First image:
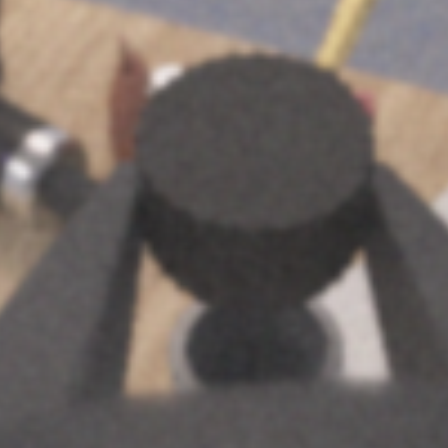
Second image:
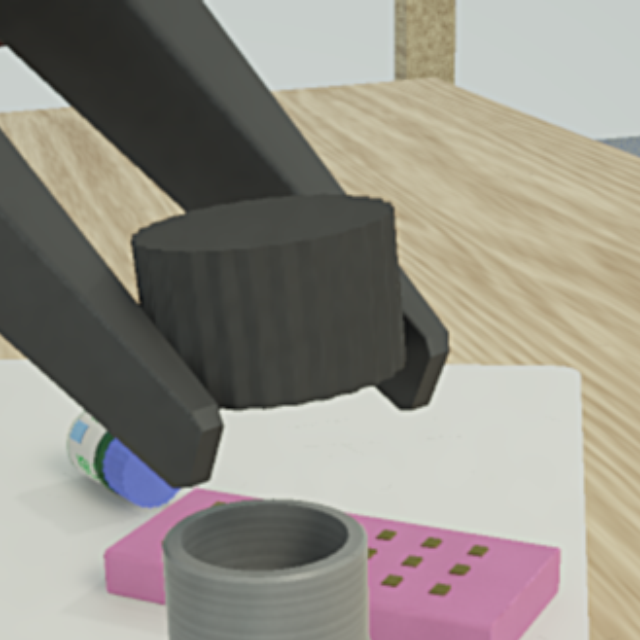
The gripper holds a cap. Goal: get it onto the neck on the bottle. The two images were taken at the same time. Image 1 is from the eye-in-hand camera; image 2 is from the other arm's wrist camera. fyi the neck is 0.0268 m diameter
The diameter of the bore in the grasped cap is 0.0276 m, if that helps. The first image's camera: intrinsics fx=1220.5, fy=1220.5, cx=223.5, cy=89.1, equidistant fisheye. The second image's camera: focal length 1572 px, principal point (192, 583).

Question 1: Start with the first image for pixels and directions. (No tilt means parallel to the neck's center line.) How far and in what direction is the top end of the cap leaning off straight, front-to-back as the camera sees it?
4° toward the camera
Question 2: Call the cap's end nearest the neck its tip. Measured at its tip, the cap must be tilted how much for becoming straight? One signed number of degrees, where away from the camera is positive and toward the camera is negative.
-4°
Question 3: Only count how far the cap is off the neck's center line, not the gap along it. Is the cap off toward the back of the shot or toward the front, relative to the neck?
Toward the back
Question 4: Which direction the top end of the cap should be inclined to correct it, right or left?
It should be inclined to the left.
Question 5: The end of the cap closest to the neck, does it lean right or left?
It leans left.
